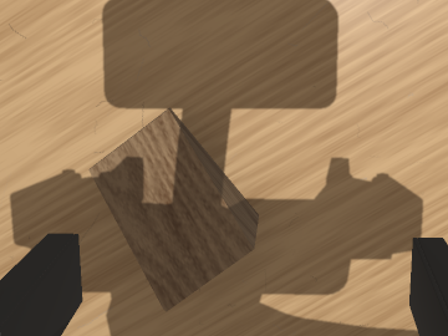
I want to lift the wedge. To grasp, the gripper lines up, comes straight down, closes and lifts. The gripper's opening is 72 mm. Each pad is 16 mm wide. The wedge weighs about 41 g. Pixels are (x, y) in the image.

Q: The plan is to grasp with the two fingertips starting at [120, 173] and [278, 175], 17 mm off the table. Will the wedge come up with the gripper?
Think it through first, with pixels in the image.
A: Way in: clear.
The fingers overlap it by 8 mm from their tips.
They meet a corner or a slope.
That's too steep for friction to hold.
Answer: No.
